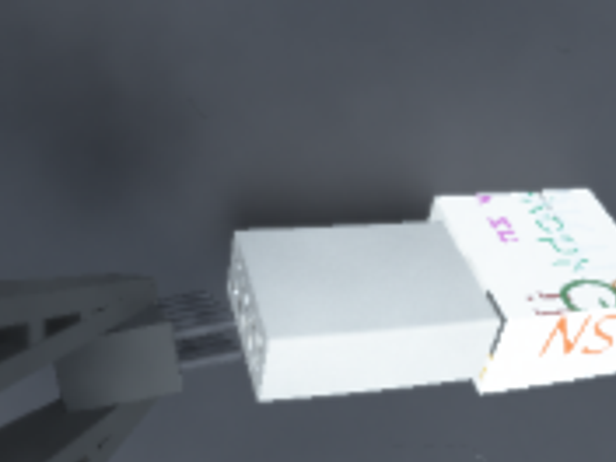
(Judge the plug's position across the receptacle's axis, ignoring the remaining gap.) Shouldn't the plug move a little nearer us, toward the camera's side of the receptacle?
No

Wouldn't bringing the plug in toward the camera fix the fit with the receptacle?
No

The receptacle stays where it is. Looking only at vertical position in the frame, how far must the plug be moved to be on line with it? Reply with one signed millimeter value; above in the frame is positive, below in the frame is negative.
+1.5 mm

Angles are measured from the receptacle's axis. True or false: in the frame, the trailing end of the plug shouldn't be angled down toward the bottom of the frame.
True

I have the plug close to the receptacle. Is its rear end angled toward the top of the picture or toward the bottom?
Bottom
